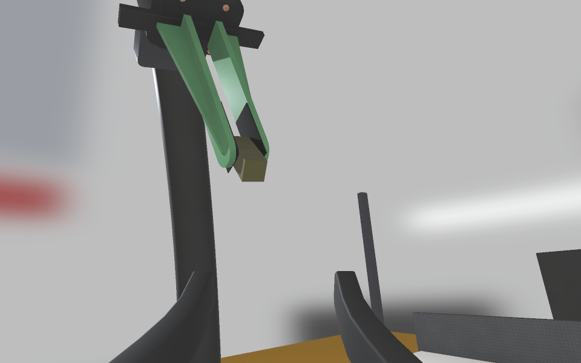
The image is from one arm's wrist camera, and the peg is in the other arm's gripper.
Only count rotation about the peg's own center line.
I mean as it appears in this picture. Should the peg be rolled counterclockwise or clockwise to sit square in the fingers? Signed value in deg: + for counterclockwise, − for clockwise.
0
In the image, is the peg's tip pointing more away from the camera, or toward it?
Toward
